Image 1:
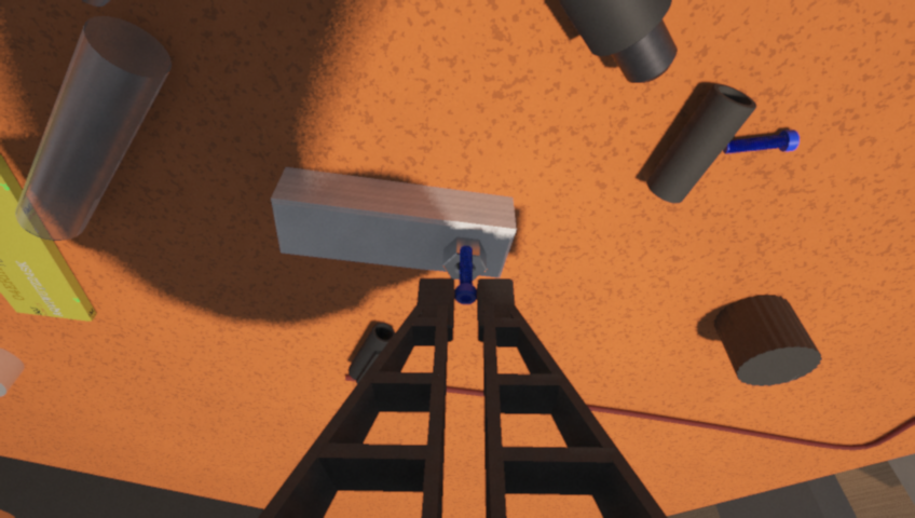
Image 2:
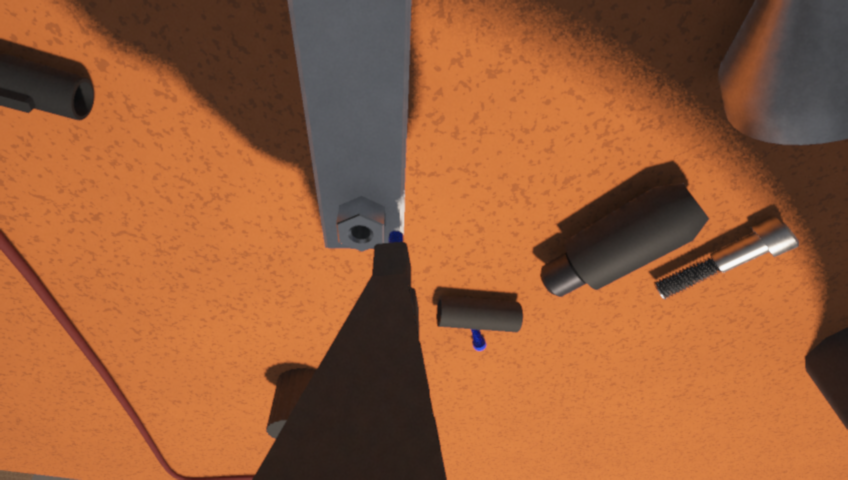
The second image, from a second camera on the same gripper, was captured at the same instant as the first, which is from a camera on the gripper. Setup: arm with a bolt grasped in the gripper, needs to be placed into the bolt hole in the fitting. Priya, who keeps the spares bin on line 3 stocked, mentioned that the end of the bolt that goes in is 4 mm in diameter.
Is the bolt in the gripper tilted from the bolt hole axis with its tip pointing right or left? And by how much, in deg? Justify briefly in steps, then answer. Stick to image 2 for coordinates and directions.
Tip at x=396, y=235
10 mm back along its center line: x=395, y=263
If it were straight, that would be at x=395, y=263
The difference has a component of 0.4 px right
At about 4.03 px/mm, that's 0.4 / 4.03 = 0.1 mm
Its tail end leans asin(0.1 / 10) = 1° that way, so its tip points left
So: Left, 1°
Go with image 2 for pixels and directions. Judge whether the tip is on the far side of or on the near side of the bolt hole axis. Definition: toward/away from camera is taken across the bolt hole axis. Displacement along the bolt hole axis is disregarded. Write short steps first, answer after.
Image 2: tip at x=396, y=235, bolt hole at x=360, y=234
Image 1: tip at x=466, y=249, bolt hole at x=464, y=268
Let g be the gap along the axis, d the offset away from image 2's camera, and s the offset to the right in image 2
s ≈ 9.4 mm
In image 2 it looks -0.9 mm out along the axis: 0.7 g + 0.71 d - 0.04 s = -0.9
In image 1 it looks 0.4 mm across the axis (right is positive): 0.98 d + 0.22 s = 0.4
Solving: g = 1.0 mm, d = -1.7 mm
So: Near side
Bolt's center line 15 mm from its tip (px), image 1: x=465, y=287
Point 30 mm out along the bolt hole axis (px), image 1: x=463, y=349
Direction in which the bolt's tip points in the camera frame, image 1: [0.02, -0.72, 0.70]
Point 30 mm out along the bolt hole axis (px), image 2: x=349, y=330
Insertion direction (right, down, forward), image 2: [-0.03, -0.71, 0.71]
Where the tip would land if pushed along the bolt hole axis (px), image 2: x=396, y=232
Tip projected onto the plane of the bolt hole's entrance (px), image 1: x=466, y=247
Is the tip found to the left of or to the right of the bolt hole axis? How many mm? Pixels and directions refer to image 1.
Right, 0.4 mm
